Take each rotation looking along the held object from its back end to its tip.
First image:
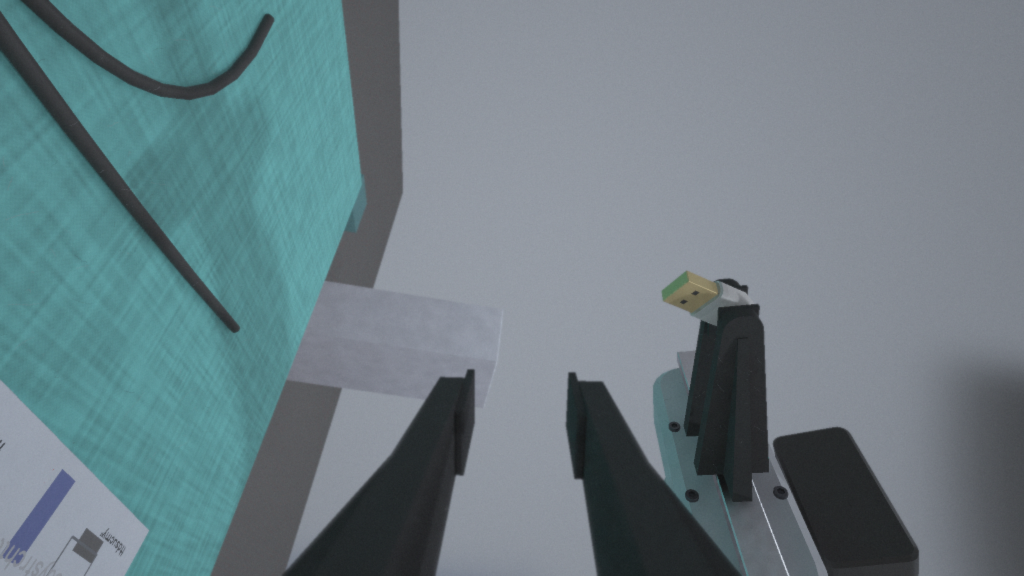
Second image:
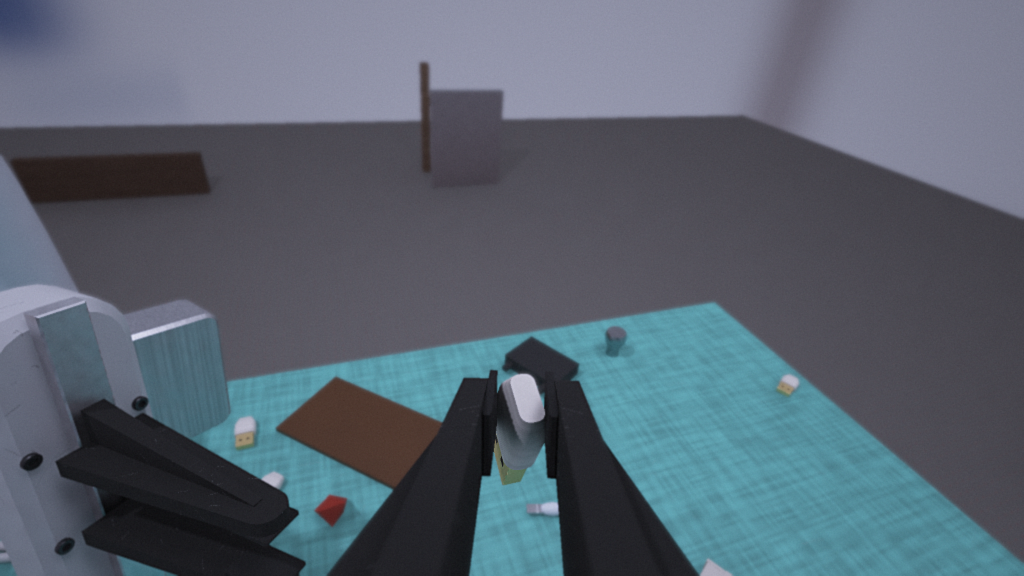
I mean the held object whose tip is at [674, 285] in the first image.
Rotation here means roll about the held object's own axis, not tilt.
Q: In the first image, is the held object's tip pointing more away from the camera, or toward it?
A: Toward

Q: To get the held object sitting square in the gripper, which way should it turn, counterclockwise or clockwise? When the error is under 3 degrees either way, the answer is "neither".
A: Clockwise
